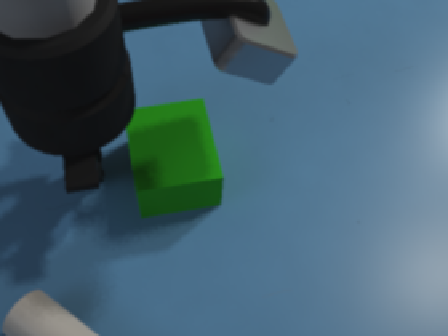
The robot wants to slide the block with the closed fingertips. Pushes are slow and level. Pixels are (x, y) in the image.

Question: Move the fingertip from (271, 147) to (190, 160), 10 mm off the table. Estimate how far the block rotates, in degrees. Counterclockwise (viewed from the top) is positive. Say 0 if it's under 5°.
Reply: 0
